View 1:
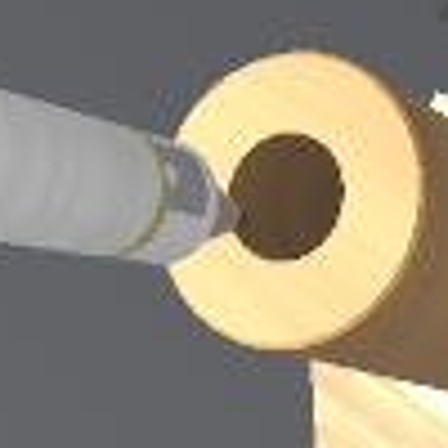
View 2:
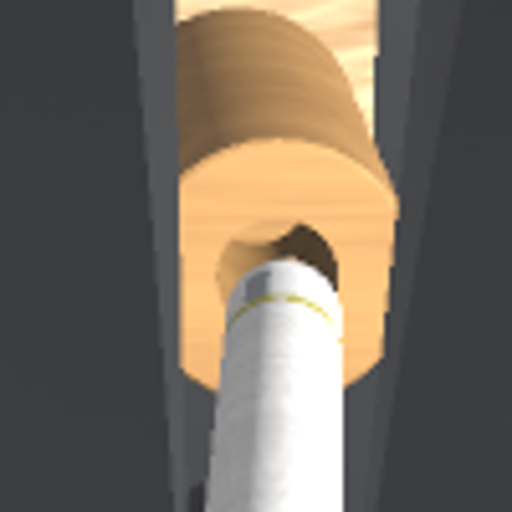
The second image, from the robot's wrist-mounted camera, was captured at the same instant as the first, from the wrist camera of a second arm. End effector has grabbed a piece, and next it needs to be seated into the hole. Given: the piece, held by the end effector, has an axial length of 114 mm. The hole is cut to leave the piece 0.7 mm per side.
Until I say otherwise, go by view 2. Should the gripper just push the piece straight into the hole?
No. Tilt the piece's back end 5.6 degrees right and 3.0 degrees away from the camera, pivoting on its leading end. Move the piece 1.1 mm left and 2.7 mm away from the camera. Then push it straight in.
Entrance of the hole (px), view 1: (284, 196)
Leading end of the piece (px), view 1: (242, 220)
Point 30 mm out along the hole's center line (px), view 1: (69, 111)
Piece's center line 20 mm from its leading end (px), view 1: (120, 193)
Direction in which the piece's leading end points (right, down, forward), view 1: [0.42, 0.23, 0.88]
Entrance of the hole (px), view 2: (277, 277)
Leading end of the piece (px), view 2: (286, 256)
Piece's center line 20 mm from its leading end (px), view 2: (282, 344)
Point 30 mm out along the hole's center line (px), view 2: (316, 425)
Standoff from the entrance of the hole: 3.1 mm
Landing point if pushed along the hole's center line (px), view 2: (282, 243)
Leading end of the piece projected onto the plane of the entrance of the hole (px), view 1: (262, 227)
